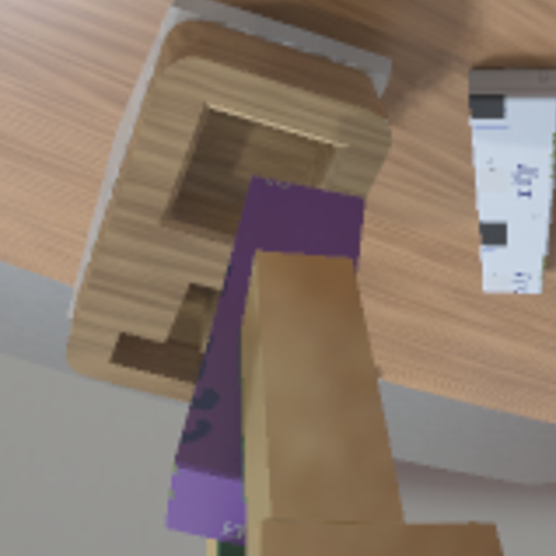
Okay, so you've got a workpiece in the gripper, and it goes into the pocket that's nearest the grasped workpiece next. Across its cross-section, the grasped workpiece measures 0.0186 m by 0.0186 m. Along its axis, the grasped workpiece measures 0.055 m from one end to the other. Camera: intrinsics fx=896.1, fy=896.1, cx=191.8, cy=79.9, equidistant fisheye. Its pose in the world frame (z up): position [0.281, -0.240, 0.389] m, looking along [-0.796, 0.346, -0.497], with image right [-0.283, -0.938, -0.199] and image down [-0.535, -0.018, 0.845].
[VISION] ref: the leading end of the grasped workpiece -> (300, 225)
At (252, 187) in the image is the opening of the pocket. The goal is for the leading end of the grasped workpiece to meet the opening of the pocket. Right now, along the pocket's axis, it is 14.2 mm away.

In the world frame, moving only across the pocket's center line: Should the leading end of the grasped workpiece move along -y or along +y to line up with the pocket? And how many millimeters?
7.1 mm +y
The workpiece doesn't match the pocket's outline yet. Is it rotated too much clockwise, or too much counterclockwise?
It's rotated too much counterclockwise.
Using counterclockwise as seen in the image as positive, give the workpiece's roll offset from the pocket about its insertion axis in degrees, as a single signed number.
12
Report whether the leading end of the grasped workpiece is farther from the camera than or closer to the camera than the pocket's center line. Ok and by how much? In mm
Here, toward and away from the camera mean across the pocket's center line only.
0.4 mm closer
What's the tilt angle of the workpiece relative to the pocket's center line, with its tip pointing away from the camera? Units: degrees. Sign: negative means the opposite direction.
-8
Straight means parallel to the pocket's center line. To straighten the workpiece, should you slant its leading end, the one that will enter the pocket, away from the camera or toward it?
away
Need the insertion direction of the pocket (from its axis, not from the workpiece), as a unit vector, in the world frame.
[-0.50, 0.30, -0.81]
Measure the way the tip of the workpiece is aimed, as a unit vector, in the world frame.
[-0.40, 0.08, -0.91]
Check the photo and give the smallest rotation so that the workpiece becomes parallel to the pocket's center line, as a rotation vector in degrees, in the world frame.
[12, 7, -5]
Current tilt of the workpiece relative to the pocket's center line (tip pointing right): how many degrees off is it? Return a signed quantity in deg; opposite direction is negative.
13
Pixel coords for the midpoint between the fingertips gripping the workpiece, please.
(271, 397)
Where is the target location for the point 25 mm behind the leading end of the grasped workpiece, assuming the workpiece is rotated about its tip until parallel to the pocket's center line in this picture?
(313, 323)
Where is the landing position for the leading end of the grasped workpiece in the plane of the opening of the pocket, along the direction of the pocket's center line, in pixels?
(293, 181)
